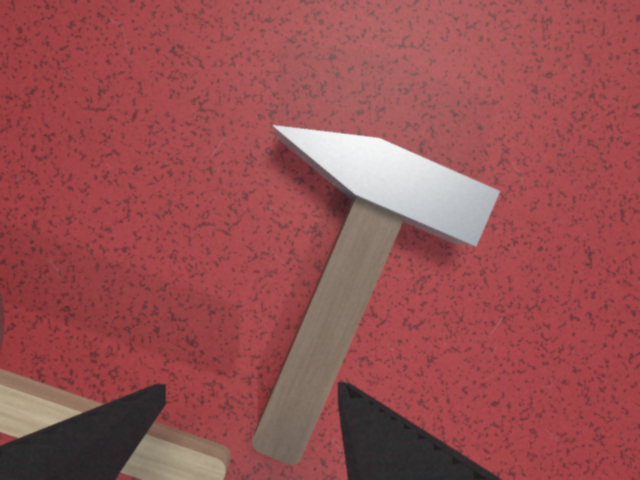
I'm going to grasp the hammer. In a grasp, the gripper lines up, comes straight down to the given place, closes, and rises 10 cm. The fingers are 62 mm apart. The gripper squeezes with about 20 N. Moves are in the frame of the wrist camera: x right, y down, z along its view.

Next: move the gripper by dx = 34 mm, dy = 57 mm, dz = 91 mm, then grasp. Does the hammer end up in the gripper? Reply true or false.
false

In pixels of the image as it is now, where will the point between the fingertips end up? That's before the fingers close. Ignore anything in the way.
(336, 438)

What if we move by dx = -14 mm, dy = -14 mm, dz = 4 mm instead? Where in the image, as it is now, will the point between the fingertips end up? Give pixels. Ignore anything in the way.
(216, 352)

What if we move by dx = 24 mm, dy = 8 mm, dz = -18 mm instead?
(317, 437)
